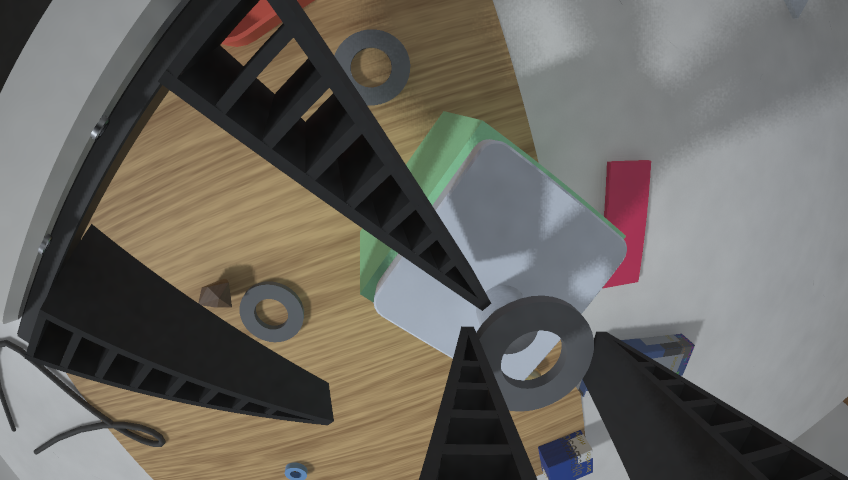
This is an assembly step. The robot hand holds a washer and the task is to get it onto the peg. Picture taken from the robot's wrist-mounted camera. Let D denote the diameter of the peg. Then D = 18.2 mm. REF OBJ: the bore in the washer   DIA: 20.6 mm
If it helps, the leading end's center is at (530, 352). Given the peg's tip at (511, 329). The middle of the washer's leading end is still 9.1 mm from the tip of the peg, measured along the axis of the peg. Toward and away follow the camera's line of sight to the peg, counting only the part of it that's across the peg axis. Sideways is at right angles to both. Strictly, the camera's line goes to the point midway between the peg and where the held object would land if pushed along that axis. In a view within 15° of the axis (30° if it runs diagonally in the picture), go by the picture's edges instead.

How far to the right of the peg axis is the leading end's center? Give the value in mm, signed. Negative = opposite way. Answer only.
2.2

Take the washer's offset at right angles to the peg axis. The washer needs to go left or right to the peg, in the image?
Left

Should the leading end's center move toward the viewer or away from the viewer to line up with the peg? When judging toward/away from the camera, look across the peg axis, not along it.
Toward

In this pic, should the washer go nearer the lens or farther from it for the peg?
Nearer

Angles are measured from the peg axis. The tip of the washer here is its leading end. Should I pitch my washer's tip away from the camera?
Yes.

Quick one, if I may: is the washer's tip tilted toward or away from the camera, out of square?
Toward
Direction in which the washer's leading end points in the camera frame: [-0.06, -0.28, 0.96]
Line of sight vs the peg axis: 31°
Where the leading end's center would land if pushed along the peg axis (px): (523, 338)
